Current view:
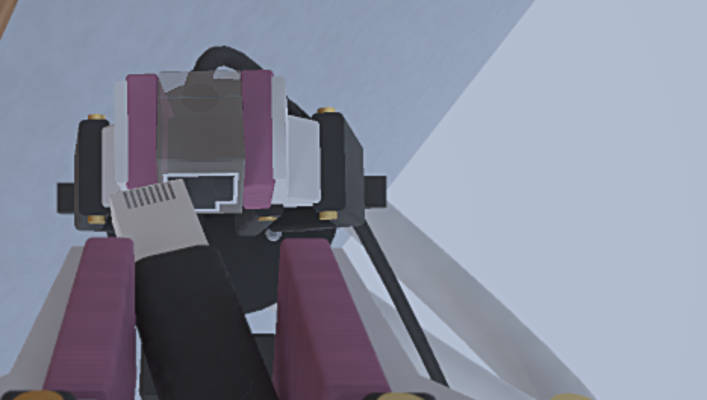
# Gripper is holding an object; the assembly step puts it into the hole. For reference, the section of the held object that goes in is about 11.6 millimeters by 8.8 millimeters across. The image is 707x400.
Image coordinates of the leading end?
(146, 199)
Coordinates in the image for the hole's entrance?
(200, 188)
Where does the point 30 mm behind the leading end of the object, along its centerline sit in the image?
(202, 358)
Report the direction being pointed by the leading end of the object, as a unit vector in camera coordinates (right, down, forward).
[-0.28, -0.76, 0.58]
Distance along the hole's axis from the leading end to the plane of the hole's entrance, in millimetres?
15 mm
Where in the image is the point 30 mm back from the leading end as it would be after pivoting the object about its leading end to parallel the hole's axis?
(139, 369)
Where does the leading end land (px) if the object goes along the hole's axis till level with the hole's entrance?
(149, 128)
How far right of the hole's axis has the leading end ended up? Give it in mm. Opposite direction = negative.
-9
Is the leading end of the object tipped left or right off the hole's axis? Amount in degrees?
left, 16.5 degrees
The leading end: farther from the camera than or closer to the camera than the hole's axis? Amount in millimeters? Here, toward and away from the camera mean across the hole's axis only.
closer, 15 mm
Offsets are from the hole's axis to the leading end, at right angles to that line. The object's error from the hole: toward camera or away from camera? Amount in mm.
Toward camera, 15 mm.
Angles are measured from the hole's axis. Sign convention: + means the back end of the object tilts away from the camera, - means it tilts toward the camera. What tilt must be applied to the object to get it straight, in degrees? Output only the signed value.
+1.8
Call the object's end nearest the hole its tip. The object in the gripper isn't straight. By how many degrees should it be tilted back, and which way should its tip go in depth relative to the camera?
1.8°, tip toward the camera
